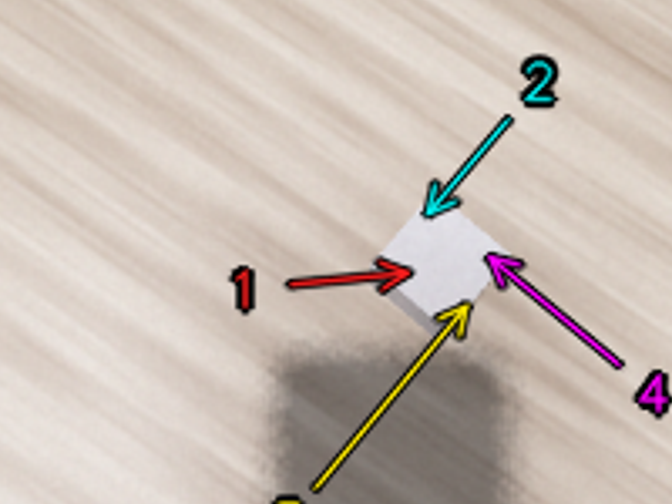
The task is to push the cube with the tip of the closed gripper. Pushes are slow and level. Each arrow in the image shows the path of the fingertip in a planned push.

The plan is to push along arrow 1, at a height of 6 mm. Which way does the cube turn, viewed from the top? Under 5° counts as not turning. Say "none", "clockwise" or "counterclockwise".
none
